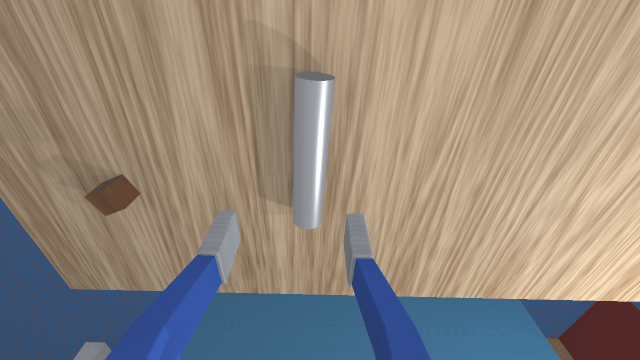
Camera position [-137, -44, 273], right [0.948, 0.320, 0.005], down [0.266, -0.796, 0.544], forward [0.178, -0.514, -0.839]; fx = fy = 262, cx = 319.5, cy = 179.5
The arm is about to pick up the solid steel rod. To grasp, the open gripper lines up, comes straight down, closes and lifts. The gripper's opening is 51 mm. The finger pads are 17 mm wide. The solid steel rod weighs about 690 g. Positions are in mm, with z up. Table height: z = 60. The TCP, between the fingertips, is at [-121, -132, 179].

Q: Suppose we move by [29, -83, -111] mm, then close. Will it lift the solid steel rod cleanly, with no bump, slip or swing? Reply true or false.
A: false
